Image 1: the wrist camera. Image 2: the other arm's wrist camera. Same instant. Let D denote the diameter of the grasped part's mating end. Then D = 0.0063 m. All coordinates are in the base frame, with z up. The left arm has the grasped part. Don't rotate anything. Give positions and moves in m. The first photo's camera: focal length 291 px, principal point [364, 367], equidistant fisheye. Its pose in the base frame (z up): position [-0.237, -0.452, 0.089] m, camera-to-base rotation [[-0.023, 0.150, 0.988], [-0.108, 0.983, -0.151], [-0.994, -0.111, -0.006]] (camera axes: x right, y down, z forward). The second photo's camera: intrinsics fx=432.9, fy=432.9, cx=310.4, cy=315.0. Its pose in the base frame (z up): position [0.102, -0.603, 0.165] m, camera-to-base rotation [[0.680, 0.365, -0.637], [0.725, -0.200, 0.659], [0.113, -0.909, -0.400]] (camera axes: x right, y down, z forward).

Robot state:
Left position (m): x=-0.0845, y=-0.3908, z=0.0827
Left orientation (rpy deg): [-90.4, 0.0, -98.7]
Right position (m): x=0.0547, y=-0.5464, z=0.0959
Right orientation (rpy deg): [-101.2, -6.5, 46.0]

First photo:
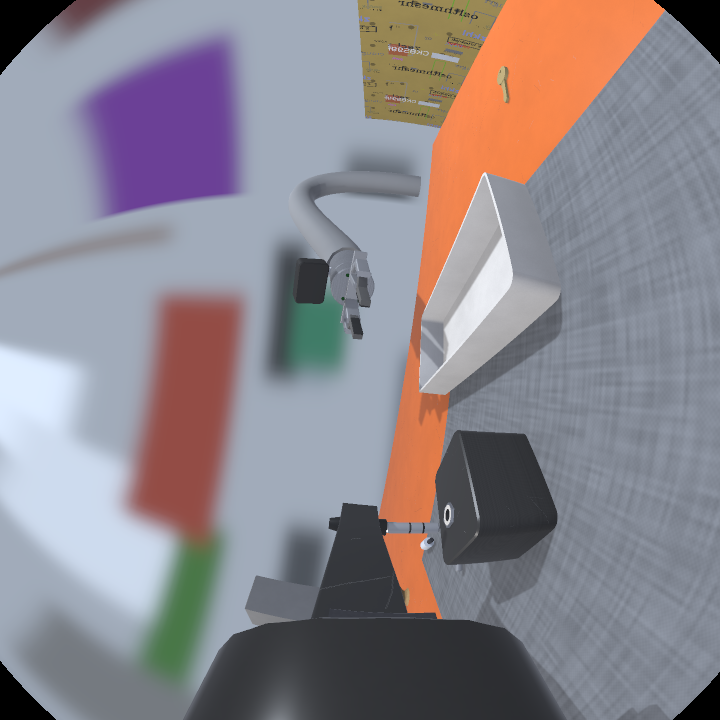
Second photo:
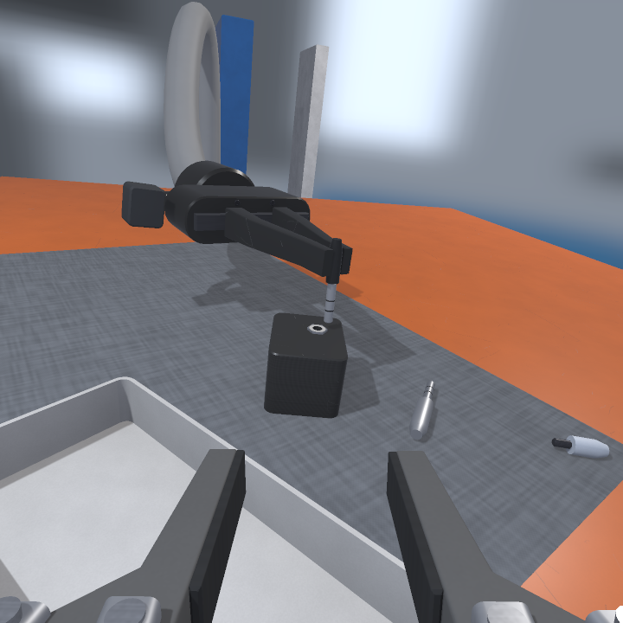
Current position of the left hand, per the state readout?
x=-0.0845, y=-0.3908, z=0.0827
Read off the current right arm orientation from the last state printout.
[-101.2, -6.5, 46.0]
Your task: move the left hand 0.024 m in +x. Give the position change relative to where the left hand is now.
x=0.0240, y=0.0000, z=0.0000
